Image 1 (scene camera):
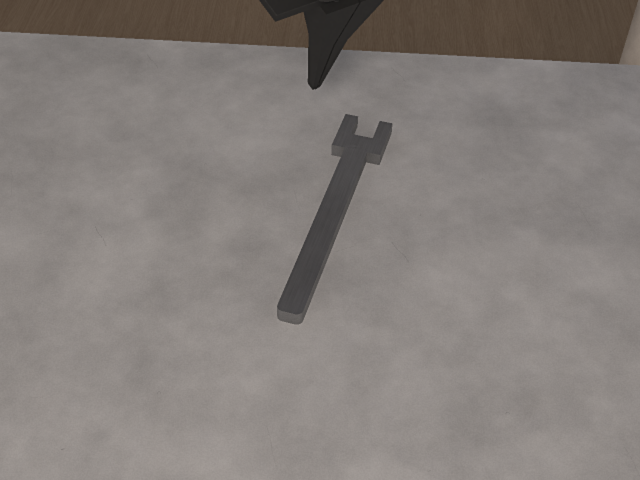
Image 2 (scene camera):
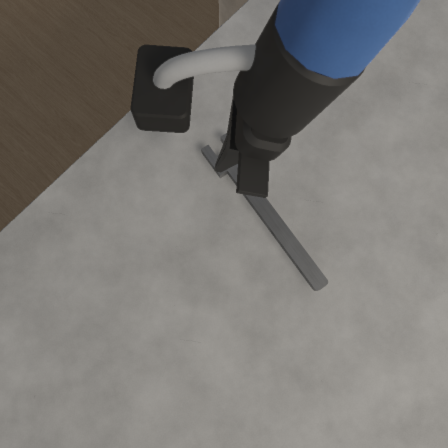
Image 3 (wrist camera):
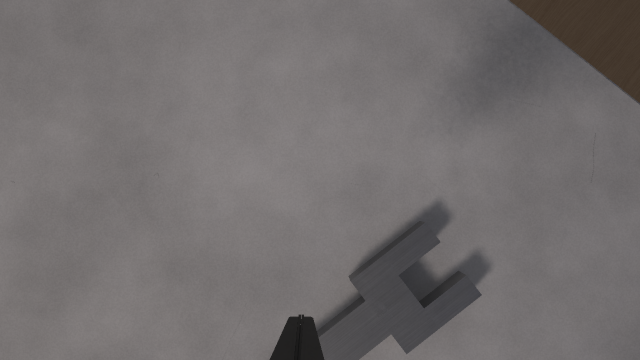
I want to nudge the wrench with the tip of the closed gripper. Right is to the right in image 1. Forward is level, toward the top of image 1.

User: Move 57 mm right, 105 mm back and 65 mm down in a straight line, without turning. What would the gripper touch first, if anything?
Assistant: Nothing
